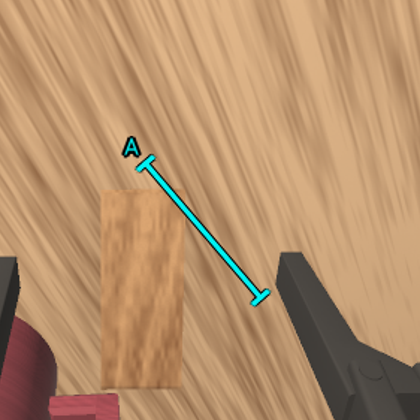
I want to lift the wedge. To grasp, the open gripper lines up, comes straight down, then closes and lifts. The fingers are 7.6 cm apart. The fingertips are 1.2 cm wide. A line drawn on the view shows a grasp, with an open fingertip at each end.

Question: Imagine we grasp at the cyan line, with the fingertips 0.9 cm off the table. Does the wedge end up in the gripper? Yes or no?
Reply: No
